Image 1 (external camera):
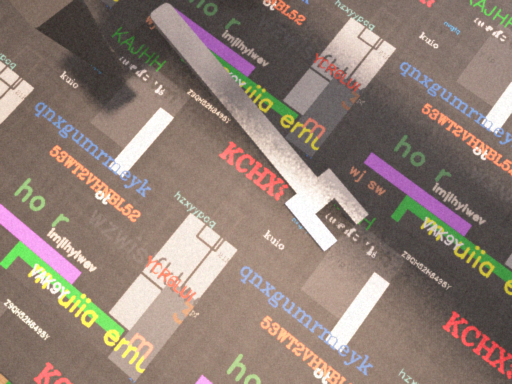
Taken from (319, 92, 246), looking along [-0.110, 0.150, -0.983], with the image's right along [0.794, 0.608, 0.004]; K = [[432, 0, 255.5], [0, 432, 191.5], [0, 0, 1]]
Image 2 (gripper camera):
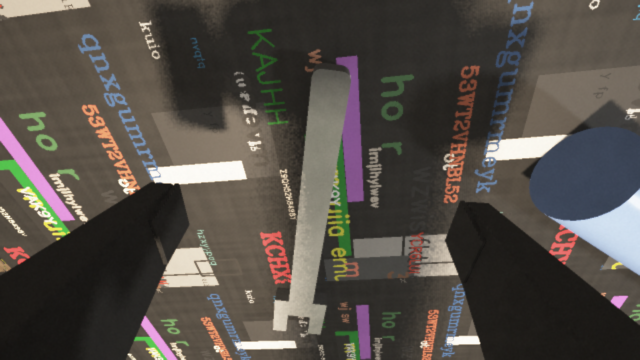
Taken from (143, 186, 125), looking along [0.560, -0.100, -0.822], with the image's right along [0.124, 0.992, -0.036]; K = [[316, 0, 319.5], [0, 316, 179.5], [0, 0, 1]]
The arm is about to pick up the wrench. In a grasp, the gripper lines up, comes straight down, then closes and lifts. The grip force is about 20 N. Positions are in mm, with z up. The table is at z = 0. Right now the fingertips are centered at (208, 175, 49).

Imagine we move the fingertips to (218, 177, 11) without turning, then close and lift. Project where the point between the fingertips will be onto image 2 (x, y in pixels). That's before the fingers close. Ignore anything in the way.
(330, 173)

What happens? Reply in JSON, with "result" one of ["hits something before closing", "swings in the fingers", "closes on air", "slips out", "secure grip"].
{"result": "closes on air"}

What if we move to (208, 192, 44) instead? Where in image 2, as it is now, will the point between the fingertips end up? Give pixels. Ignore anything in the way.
(370, 198)

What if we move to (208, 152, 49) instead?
(248, 217)

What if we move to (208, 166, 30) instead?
(296, 180)

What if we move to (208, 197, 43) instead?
(386, 195)

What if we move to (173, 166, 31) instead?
(276, 88)

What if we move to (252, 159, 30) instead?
(297, 262)
